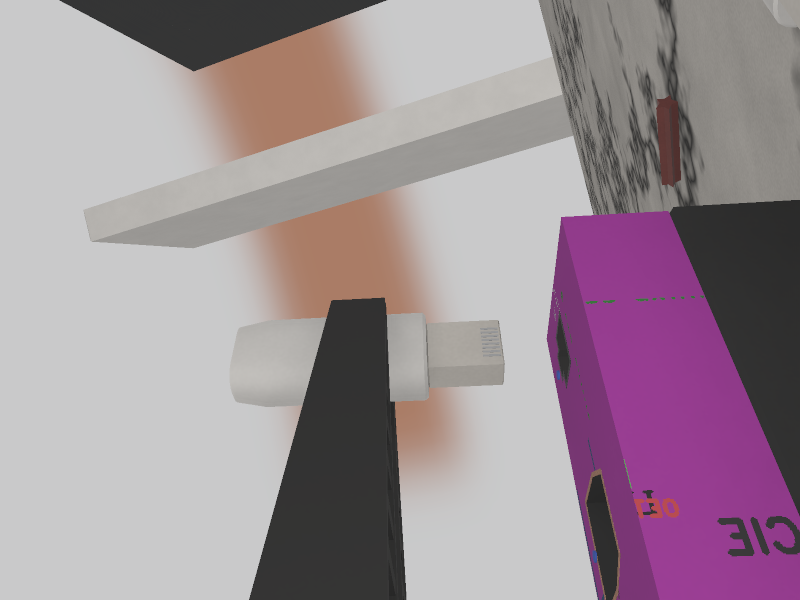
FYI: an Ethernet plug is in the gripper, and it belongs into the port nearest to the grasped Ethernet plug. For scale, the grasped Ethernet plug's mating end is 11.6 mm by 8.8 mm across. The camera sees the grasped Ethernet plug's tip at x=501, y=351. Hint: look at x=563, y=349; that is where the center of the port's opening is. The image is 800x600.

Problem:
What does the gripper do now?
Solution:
It's lined up and straight, so push it straight in.
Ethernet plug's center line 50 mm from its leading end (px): x=257, y=363
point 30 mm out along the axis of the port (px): x=414, y=356
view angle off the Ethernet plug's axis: 84.9°
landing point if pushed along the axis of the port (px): x=563, y=348
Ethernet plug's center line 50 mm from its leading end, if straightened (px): x=257, y=363
